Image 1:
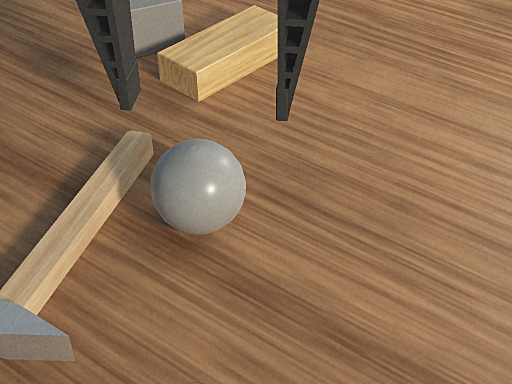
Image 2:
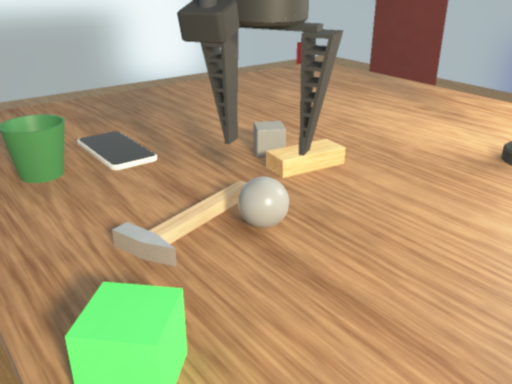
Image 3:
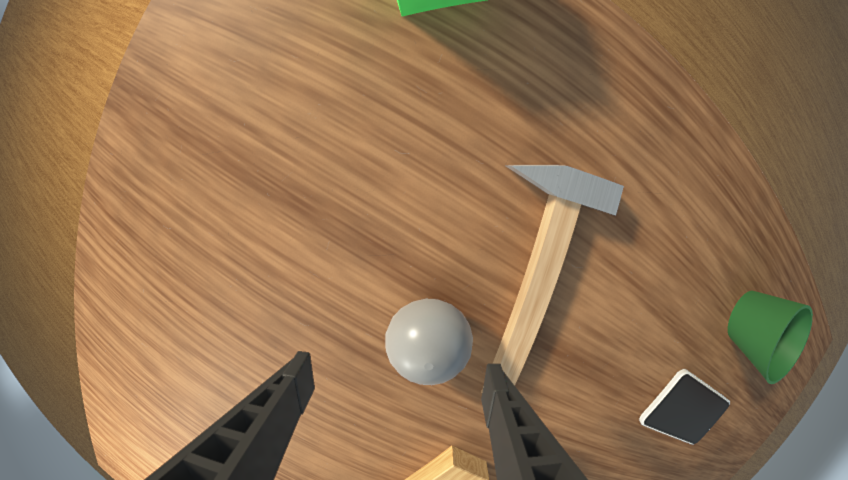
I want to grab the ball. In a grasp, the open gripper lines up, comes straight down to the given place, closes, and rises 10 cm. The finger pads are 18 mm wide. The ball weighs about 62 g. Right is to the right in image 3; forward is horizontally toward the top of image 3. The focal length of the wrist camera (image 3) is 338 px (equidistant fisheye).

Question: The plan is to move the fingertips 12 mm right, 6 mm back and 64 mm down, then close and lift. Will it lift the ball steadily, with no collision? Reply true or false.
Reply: false

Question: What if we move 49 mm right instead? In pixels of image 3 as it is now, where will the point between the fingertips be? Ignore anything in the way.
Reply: (509, 378)

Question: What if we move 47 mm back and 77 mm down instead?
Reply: (409, 367)

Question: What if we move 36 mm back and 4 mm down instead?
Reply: (400, 430)

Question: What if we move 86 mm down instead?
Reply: (408, 300)
